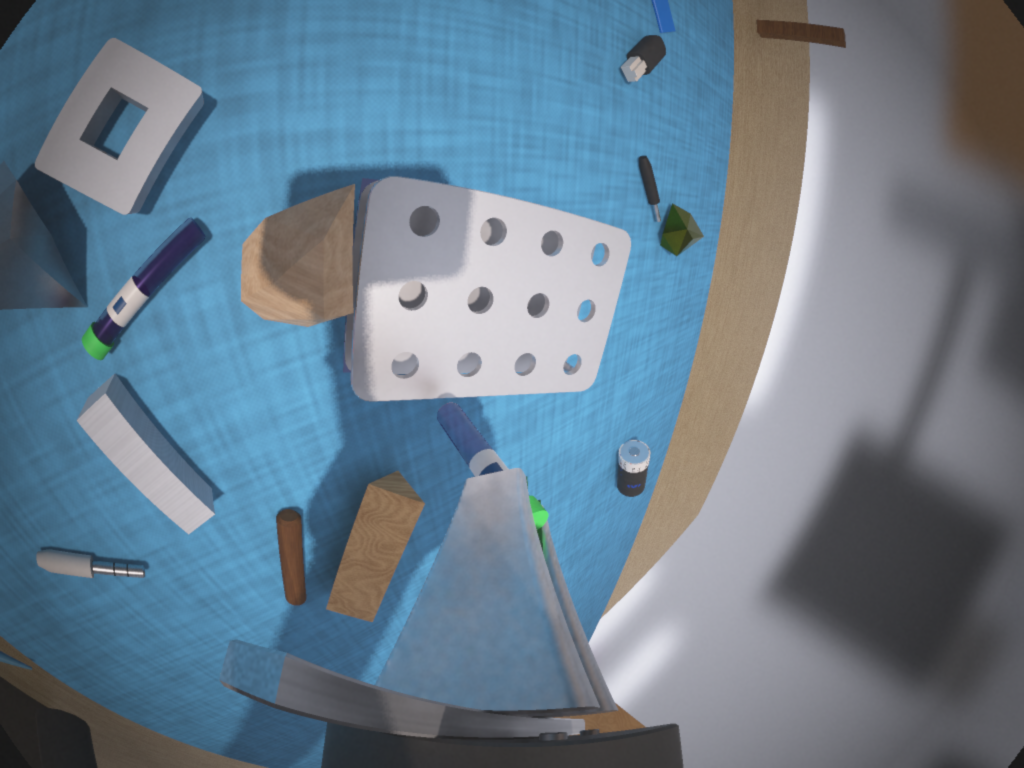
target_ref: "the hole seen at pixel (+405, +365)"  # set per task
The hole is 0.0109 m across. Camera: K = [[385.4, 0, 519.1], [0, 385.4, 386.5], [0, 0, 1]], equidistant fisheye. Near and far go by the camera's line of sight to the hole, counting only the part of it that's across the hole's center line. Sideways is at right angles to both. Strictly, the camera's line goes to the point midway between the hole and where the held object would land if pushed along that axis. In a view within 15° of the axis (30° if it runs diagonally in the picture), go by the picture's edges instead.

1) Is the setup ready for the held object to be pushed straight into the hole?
Not yet. Swing the held object's tail end 8° towards the camera, pivoting on its tip. Shift the held object 3.7 mm left and 21.2 mm towards the camera. Then guide it straight in.
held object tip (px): (447, 412)
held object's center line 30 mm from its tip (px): (485, 464)
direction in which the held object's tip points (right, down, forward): [-0.53, -0.53, 0.66]
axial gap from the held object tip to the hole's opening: 10.7 mm
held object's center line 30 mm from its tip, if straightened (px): (479, 457)
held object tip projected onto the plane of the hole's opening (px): (439, 399)
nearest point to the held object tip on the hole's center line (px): (412, 377)
